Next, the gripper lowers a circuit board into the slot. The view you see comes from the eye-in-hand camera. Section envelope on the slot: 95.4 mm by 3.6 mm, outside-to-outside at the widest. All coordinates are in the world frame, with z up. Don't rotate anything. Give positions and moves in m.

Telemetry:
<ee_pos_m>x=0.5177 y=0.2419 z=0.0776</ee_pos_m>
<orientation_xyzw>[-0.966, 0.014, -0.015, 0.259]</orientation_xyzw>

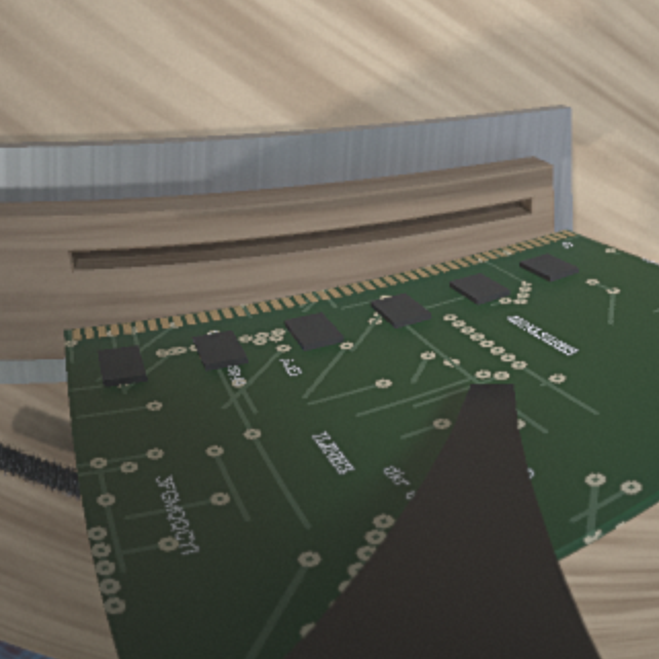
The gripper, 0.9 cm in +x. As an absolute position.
x=0.5267 y=0.2419 z=0.0776
